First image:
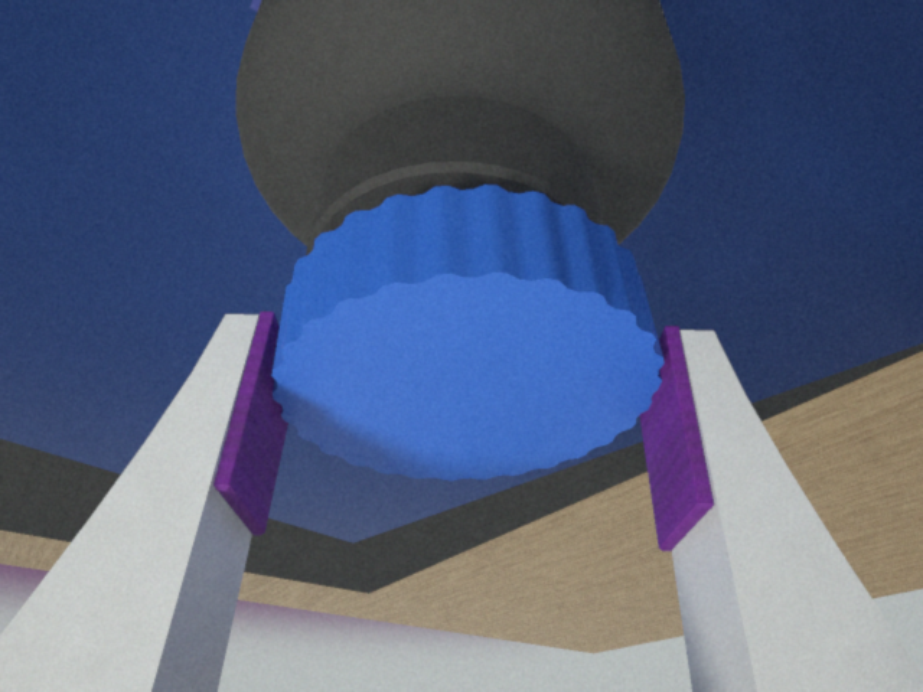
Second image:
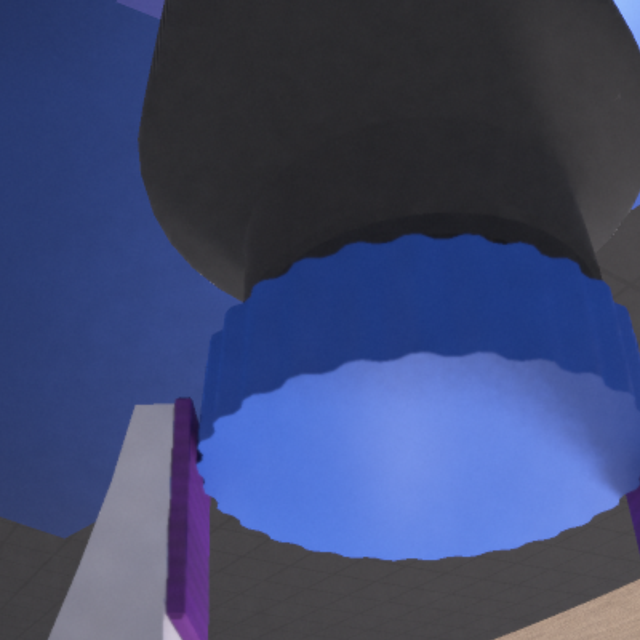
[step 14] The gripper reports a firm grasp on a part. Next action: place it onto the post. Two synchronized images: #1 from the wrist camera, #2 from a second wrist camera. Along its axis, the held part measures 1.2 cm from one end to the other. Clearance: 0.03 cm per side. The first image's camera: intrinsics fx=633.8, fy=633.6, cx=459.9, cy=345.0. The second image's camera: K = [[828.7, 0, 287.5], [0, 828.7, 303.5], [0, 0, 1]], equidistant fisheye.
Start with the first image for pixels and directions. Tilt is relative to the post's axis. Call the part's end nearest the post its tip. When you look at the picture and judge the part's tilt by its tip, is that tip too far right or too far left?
The tip is too far left.

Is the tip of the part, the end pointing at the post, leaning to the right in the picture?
No

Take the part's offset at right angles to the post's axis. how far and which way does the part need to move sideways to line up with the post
1.1 mm left
